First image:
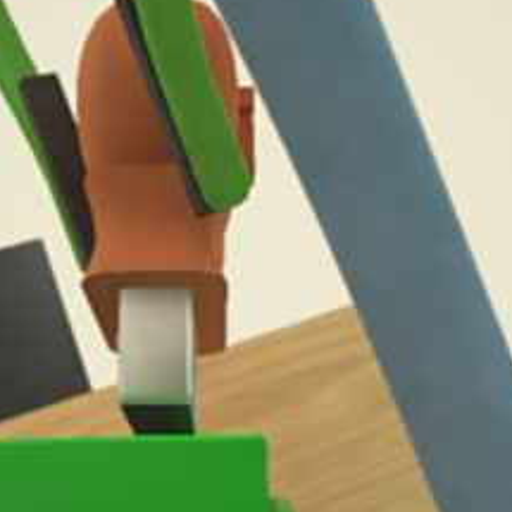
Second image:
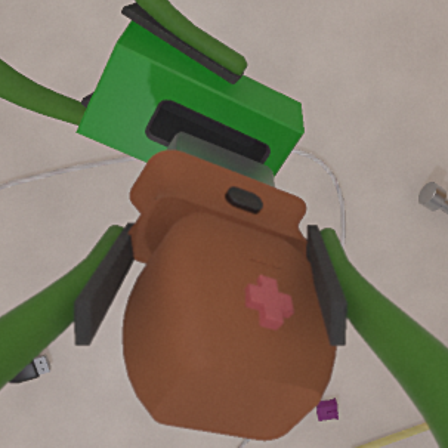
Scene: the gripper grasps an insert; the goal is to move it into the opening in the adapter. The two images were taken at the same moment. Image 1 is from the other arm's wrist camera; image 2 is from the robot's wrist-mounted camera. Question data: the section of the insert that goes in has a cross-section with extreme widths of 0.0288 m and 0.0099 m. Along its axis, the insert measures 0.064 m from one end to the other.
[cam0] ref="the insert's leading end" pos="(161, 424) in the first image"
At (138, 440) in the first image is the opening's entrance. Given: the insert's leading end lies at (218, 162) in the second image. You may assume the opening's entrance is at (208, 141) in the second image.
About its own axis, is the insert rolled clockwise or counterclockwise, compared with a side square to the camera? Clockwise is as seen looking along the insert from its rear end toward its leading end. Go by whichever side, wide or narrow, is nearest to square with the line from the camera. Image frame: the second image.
clockwise
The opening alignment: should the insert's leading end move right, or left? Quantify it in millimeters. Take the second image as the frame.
left, 3 mm
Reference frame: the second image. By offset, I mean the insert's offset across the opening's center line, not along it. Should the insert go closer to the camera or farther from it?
Closer
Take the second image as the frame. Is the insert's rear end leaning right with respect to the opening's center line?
yes
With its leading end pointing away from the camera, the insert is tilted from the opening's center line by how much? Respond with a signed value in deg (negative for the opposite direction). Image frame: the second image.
-3
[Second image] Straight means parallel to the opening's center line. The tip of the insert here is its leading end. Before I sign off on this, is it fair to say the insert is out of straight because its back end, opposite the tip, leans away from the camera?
Yes
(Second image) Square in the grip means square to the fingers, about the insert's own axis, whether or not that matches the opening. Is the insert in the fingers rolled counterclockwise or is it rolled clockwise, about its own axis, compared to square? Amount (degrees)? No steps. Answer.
clockwise, 30 deg
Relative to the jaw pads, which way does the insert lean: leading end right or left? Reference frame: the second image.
left
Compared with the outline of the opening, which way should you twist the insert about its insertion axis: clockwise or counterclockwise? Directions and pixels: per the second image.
Twist it counterclockwise.
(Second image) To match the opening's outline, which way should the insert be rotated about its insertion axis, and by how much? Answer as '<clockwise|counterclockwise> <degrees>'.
counterclockwise 3
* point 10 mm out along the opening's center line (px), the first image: (138, 367)
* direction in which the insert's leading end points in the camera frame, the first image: [0.02, 0.94, -0.33]
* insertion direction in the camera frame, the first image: [0.02, 0.98, -0.18]
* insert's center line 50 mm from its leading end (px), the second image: (232, 332)
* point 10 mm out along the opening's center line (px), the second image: (204, 163)
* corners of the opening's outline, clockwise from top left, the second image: (164, 100), (269, 148), (249, 180), (146, 134)
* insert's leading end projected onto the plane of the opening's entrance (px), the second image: (218, 157)
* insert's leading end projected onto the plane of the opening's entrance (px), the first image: (161, 440)
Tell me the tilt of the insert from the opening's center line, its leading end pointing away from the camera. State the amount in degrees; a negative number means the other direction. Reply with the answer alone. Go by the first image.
-9
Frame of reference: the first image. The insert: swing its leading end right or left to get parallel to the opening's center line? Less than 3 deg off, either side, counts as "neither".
neither
